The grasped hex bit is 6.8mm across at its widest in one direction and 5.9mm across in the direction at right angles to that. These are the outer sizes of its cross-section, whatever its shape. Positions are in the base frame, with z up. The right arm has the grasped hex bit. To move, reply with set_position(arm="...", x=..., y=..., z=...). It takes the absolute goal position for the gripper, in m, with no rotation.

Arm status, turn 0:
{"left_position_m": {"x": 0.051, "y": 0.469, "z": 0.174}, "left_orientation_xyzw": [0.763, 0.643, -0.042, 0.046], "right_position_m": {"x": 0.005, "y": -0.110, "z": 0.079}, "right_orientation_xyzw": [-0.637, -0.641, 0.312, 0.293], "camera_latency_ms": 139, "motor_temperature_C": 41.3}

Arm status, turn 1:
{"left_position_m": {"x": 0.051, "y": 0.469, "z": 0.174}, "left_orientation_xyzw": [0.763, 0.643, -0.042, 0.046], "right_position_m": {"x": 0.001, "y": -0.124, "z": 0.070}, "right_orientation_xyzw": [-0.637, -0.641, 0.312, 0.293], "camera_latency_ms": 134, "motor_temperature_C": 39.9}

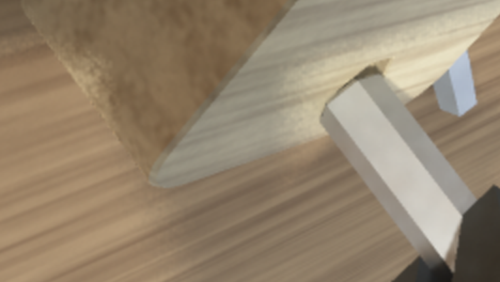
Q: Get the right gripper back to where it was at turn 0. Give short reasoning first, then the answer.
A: Now at {"x": 0.001, "y": -0.124, "z": 0.070}
Move by {"x": 0.004, "y": 0.014, "z": 0.009}
x: 0.001 + 0.004 = 0.005
y: -0.124 + 0.014 = -0.110
z: 0.070 + 0.009 = 0.079
Answer: set_position(arm="right", x=0.005, y=-0.110, z=0.079)
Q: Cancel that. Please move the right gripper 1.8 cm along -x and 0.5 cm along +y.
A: set_position(arm="right", x=-0.017, y=-0.119, z=0.070)
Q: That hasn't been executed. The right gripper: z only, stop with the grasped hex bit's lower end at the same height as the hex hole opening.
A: set_position(arm="right", x=0.001, y=-0.124, z=0.070)
